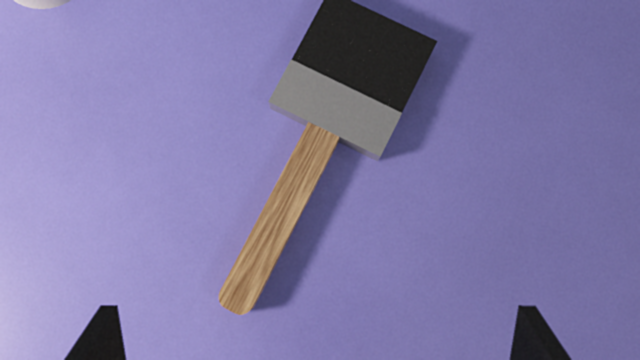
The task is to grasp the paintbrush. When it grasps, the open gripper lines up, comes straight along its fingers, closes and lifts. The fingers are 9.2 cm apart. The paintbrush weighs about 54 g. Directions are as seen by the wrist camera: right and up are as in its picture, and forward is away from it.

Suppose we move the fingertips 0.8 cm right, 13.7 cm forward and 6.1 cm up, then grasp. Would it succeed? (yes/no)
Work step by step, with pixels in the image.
Open fingertips: (242, 131) and (425, 131)
Their height above the table: 2.1 cm
Way in: clear.
Between the pads: nothing. They close 0.4 cm short of it.
Answer: no

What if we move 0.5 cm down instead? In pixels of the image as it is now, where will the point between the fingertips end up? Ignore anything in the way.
(318, 354)

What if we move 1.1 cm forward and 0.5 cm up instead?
(318, 301)

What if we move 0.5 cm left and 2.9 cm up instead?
(296, 213)

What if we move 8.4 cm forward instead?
(318, 272)

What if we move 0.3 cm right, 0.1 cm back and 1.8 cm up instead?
(332, 259)
